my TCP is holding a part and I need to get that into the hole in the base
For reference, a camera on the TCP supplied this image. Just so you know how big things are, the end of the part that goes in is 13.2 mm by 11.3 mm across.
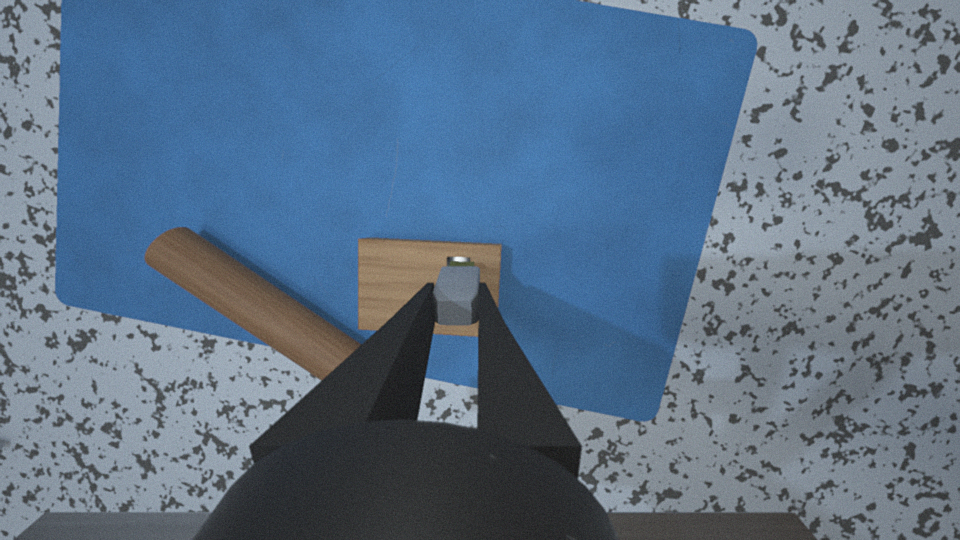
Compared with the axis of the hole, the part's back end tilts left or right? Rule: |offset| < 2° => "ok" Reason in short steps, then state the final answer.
Tip at [462, 270]
30 mm back along its center line: [458, 293]
If it were straight, that would be at [456, 278]
The difference has a component of 1.5 px right
At about 2.08 px/mm, that's 1.5 / 2.08 = 0.7 mm
Its back end leans asin(0.7 / 30) = 1° that way, so its tip points left
Answer: ok
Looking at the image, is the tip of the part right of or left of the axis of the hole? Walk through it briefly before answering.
Tip at [462, 270], hole at [458, 267]
Gap along the axis ≈ 9.5 mm
Pushed straight in, it lands at [464, 268]
Its miss has a component of 6.3 px right
Scale that way ≈ 1.71 px/mm
Offset = 6.3 / 1.71 = 3.7 mm
Answer: right
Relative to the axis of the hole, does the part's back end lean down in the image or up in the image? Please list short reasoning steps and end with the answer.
Tip at [462, 270]
30 mm back along its center line: [458, 293]
If it were straight, that would be at [456, 278]
The difference has a component of 15.3 px down in the image
At about 2.06 px/mm, that's 15.3 / 2.06 = 7.4 mm
Its back end leans asin(7.4 / 30) = 14° that way, so its tip points up in the image
Answer: down
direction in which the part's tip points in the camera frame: [0.03, -0.37, 0.93]
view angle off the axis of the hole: 10°
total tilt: 14°
